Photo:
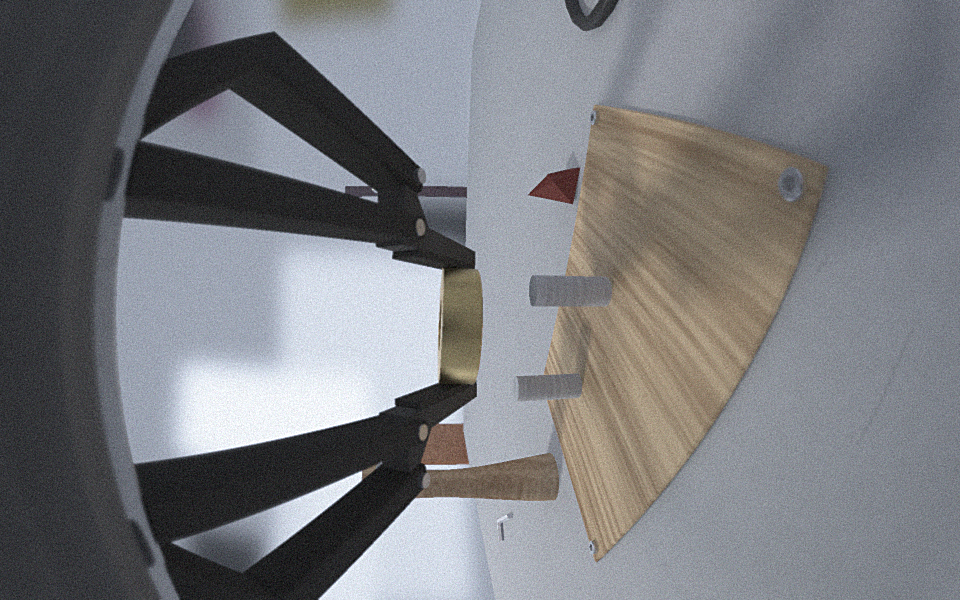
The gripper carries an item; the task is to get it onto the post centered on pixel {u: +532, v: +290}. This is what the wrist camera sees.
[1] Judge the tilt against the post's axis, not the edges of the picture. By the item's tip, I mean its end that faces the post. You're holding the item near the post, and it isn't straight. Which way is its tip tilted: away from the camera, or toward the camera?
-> away
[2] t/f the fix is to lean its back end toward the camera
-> false
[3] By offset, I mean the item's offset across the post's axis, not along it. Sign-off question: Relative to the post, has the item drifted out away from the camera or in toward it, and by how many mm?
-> Out away from the camera, 12.3 mm
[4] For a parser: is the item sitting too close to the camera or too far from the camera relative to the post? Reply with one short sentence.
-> It is too far from the camera.
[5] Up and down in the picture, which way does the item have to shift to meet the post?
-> Up
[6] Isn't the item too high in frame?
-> No
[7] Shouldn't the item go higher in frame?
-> Yes
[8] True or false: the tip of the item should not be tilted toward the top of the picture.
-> False
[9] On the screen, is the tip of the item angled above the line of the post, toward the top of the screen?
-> No
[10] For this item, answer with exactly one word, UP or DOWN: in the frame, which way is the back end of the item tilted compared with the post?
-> UP
